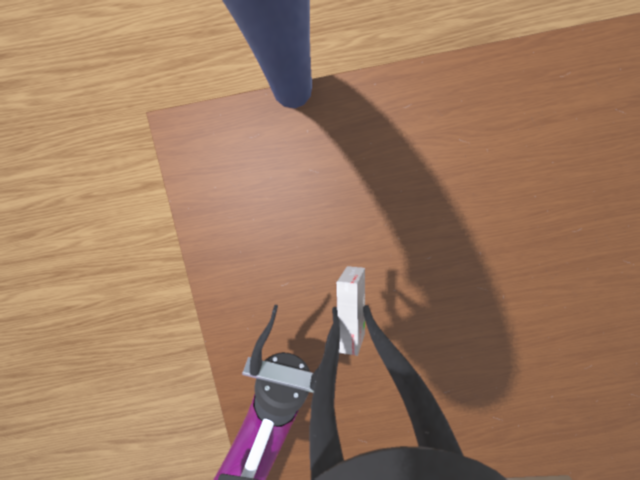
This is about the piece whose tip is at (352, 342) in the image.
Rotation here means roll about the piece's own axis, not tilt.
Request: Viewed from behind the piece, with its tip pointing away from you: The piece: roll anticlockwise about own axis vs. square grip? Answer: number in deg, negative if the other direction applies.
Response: -20

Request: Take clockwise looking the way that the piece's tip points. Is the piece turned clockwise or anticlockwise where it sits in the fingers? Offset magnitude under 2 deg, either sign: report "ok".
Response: Clockwise
